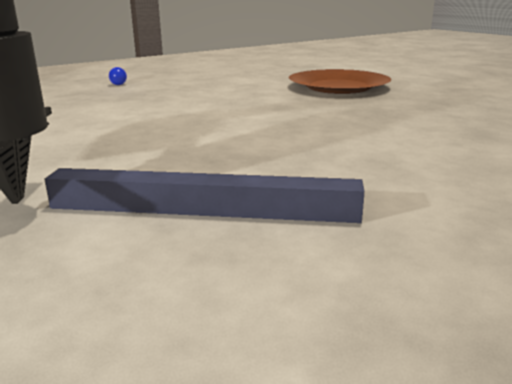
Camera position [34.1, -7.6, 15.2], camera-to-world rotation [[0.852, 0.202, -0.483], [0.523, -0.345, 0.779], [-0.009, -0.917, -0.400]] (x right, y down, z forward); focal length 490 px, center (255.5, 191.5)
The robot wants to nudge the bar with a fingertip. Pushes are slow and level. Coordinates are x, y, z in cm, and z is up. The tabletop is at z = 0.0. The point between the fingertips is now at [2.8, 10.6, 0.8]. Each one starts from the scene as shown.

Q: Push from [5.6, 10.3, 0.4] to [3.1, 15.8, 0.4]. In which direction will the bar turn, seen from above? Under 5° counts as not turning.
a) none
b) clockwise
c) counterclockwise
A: b

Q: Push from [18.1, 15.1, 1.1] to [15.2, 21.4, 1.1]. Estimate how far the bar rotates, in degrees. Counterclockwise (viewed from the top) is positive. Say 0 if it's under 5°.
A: 25

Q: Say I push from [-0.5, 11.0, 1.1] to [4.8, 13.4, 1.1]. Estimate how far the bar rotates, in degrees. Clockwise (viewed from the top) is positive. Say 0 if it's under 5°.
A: 0

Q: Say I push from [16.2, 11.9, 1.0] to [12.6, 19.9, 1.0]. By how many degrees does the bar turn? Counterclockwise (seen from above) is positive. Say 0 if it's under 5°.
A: -21

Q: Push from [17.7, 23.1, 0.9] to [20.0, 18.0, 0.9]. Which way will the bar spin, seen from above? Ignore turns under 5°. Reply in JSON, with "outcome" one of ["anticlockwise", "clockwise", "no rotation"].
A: {"outcome": "clockwise"}

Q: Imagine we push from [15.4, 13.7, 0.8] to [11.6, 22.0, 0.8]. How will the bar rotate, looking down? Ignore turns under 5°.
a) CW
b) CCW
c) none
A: a
